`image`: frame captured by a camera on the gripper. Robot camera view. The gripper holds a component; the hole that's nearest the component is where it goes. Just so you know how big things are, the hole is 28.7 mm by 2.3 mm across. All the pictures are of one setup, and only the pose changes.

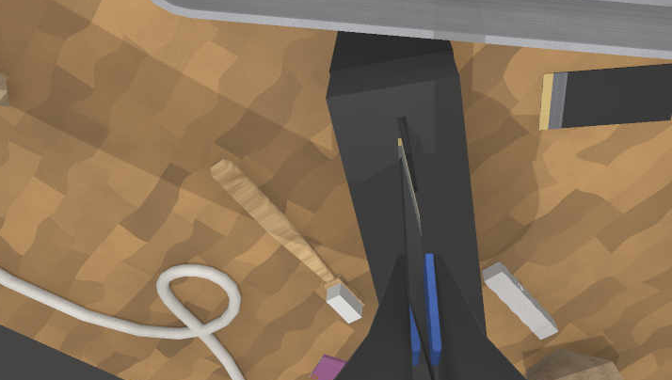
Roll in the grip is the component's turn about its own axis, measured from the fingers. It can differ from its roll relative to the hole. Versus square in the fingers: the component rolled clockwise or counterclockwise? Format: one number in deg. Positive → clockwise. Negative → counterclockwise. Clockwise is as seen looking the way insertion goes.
-14
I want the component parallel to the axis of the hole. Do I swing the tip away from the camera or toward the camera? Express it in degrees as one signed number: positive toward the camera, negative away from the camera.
0
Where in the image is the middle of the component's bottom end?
(409, 178)
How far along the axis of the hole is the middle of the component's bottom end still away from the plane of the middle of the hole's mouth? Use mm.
15.7 mm

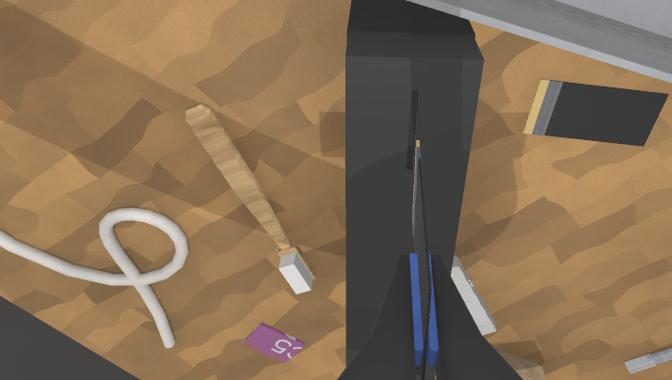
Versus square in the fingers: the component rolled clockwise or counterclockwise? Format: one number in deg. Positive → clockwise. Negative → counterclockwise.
0
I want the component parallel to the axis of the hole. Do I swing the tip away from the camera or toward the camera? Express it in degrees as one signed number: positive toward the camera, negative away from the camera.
+3
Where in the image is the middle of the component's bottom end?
(415, 181)
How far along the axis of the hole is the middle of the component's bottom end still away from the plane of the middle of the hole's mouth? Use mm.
17.6 mm

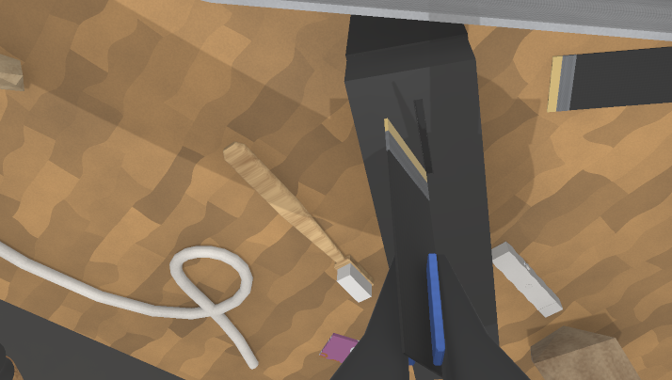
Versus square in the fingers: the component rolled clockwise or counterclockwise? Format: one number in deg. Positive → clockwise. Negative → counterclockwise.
-26
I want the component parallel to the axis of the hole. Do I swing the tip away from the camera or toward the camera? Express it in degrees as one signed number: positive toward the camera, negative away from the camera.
-20
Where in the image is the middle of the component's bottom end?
(406, 147)
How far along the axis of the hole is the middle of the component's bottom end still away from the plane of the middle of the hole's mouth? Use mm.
24.8 mm

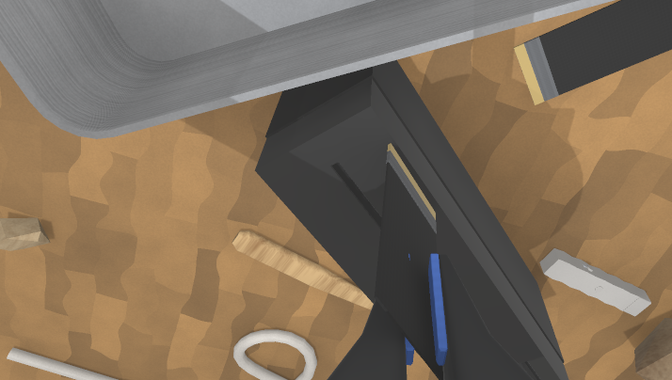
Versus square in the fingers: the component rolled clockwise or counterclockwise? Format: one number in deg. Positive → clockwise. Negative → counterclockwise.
-31
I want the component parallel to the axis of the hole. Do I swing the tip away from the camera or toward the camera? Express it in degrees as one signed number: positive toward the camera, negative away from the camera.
+2
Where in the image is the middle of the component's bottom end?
(412, 179)
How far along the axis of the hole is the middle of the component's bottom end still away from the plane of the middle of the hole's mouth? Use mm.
0.9 mm

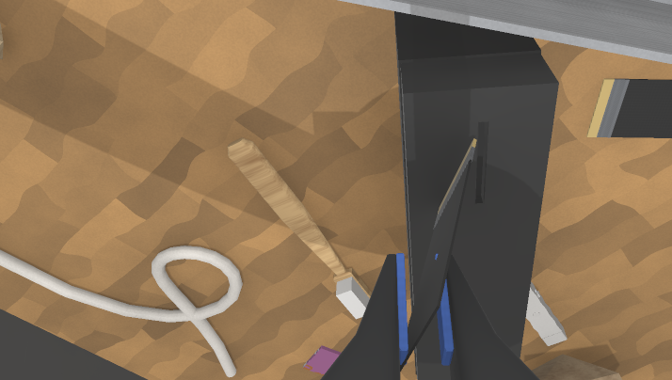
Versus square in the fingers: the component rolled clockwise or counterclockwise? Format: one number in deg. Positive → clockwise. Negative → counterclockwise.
+16
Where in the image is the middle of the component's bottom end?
(457, 175)
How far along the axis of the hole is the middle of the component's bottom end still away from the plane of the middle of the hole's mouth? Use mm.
1.3 mm
